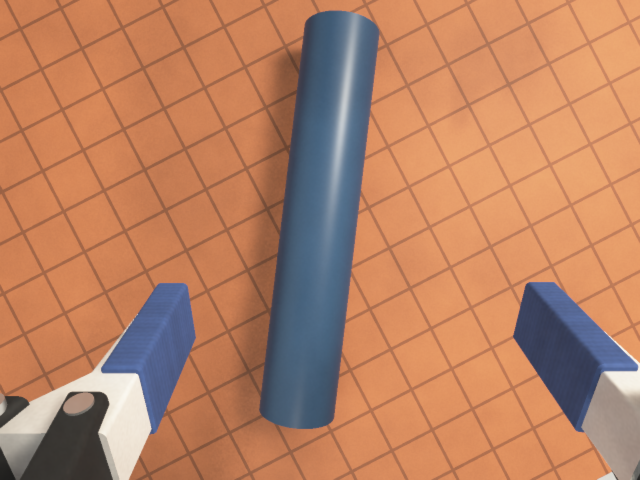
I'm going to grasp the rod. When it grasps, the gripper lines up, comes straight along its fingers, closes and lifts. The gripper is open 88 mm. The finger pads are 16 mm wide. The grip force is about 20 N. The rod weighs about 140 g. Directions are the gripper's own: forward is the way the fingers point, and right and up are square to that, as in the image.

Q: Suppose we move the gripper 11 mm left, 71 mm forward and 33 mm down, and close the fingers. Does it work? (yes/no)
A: yes

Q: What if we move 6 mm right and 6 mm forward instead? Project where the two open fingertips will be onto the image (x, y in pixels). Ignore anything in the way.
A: [219, 299] and [530, 298]

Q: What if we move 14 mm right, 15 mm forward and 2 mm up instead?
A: [250, 278] and [543, 277]

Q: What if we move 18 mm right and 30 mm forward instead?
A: [272, 259] and [533, 258]

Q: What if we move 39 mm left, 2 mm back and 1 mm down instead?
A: [44, 319] and [376, 318]
